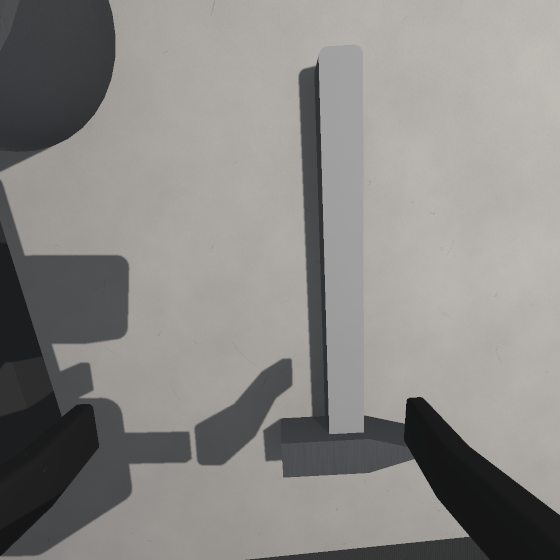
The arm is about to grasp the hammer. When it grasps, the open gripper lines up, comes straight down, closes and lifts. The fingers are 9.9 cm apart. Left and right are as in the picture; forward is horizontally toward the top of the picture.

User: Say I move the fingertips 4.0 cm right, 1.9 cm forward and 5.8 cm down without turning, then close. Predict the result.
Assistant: The fingers miss it, and close on air.

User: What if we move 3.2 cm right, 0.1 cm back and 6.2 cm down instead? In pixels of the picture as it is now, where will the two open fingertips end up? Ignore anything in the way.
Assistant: (227, 349) and (418, 345)

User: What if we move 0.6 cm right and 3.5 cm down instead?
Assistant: (157, 373) and (387, 368)

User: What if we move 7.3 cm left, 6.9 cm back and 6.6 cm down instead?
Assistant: (49, 458) and (222, 454)

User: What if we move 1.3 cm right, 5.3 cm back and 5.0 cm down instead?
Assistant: (189, 452) and (382, 448)
